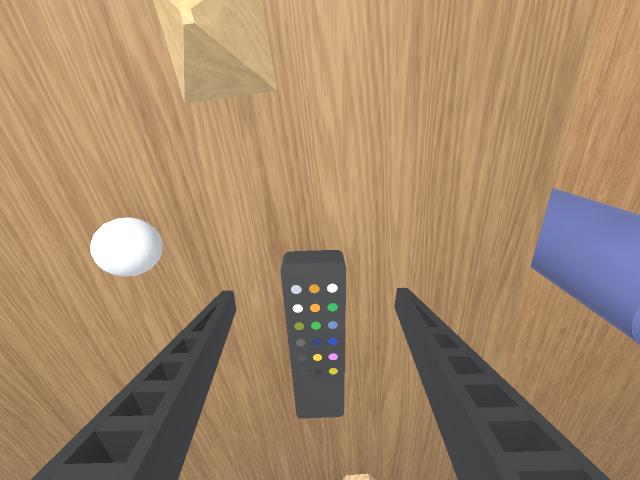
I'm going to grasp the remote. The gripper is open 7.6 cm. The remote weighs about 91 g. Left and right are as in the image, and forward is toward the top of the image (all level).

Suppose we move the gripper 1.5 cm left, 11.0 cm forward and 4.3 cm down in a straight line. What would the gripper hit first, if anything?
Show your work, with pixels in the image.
Path of the gripper's tip: [315, 298] to [279, 36]
Height above the table: 6.1 cm to 1.8 cm
After 10.4 cm, a finger hits the pyramid at [184, 56].
Answer: The pyramid
